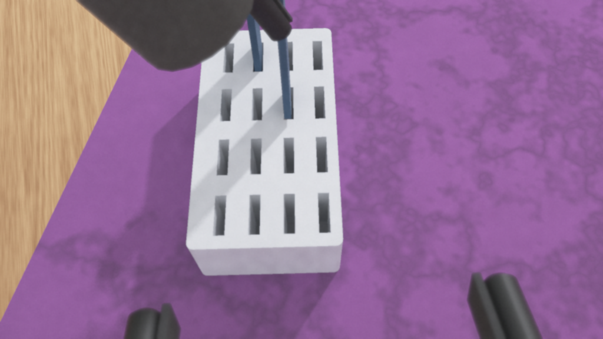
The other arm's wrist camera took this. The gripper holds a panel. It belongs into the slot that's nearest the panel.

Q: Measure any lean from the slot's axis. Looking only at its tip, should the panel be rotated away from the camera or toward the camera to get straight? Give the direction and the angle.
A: Away from the camera, 4°

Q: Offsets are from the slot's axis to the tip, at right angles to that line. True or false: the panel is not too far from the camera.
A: True

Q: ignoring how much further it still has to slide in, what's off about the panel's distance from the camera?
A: it's too close
